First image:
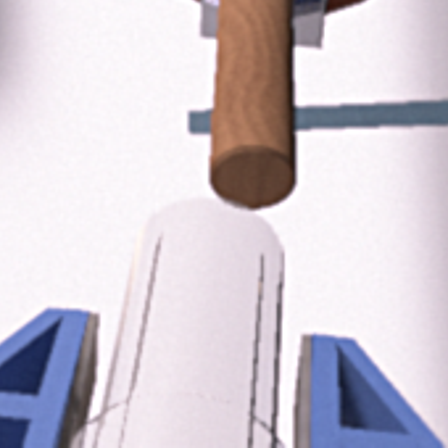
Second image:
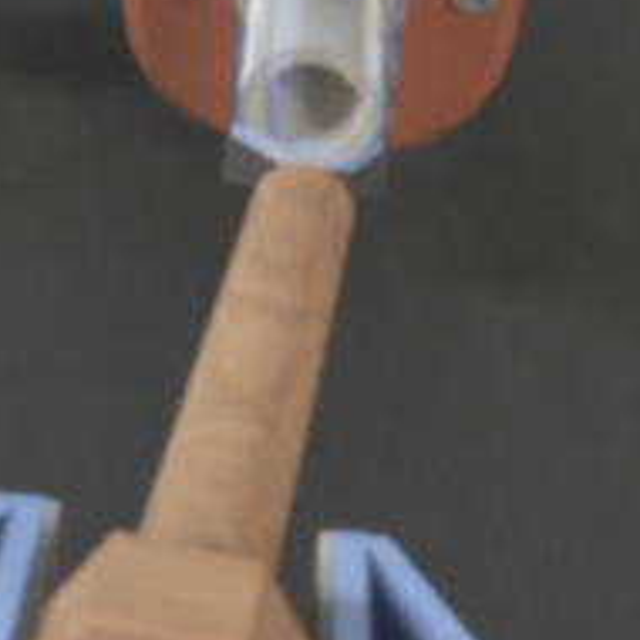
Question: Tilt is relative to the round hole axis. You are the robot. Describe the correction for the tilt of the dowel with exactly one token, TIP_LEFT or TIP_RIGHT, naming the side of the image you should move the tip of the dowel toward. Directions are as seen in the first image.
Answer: TIP_LEFT
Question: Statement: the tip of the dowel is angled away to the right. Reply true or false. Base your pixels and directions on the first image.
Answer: true
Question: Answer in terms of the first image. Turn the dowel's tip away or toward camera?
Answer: toward
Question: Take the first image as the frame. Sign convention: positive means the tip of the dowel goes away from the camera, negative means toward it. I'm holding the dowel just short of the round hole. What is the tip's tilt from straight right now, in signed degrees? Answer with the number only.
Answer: 7
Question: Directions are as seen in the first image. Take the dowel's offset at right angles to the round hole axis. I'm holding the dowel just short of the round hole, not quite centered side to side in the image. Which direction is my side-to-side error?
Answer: Rightward.
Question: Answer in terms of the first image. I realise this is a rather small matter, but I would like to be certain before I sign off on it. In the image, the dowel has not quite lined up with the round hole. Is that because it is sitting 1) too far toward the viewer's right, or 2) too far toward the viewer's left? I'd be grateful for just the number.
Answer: 1
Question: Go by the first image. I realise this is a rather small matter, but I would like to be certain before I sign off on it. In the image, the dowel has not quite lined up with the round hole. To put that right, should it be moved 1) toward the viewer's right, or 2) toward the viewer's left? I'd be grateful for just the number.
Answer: 2
